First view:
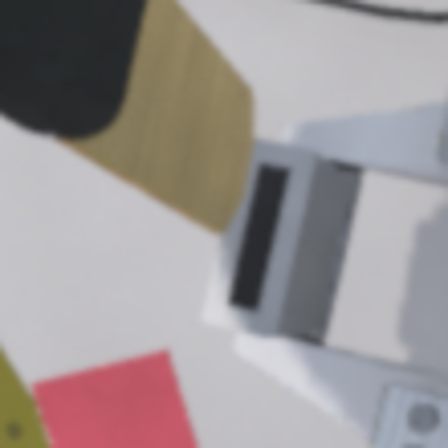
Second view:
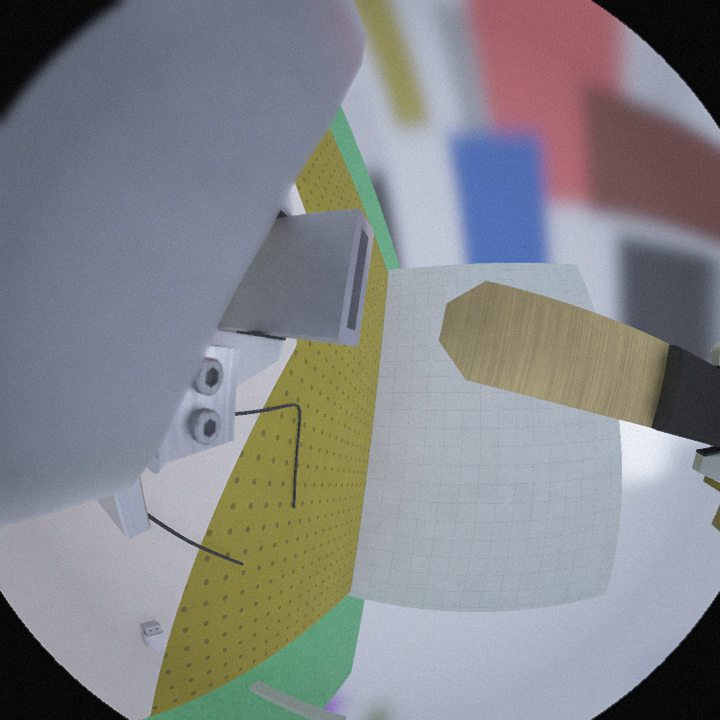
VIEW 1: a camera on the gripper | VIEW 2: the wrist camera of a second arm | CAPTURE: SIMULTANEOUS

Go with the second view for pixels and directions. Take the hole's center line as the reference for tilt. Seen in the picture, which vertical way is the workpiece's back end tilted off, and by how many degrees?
Down, 6°
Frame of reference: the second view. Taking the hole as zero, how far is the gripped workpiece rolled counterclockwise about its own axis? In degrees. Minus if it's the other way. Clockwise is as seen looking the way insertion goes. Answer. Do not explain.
+4
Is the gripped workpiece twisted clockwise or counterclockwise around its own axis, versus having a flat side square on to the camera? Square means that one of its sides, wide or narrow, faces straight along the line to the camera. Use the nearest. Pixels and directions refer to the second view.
clockwise
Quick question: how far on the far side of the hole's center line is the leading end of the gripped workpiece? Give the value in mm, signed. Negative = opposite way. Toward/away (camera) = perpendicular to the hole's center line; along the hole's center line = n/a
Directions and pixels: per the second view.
-3.5
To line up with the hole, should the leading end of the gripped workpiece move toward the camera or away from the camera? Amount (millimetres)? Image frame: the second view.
3.5 mm away
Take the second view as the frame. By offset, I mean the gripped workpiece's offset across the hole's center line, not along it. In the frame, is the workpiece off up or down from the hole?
down
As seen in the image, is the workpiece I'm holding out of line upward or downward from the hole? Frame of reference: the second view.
downward
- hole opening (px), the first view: (258, 237)
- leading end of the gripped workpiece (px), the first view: (245, 172)
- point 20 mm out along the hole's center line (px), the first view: (227, 229)
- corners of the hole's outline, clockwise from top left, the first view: (259, 161), (291, 168), (257, 313), (226, 305)
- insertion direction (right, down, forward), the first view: [0.26, 0.13, 0.96]
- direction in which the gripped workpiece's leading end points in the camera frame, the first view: [0.25, 0.23, 0.94]
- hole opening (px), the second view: (358, 278)
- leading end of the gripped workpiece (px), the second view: (442, 322)
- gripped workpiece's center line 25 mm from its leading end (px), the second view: (544, 348)
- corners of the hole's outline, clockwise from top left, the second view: (361, 227), (368, 237), (355, 330), (346, 327)
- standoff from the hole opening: 22.1 mm
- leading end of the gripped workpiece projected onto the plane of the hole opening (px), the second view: (351, 313)
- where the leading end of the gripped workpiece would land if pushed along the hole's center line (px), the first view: (277, 187)
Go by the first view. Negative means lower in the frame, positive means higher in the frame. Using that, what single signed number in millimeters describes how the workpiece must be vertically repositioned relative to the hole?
-8.8 mm
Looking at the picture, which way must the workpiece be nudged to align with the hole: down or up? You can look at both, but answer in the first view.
Down
